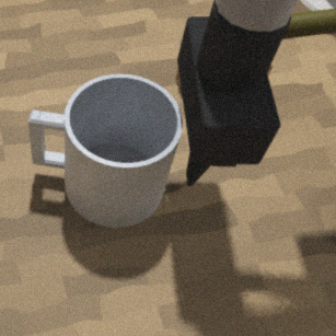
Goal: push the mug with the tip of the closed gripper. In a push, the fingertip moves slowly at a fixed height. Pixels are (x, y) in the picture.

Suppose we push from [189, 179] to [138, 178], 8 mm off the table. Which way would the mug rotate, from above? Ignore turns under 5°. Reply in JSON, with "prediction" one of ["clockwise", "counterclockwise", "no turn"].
{"prediction": "no turn"}
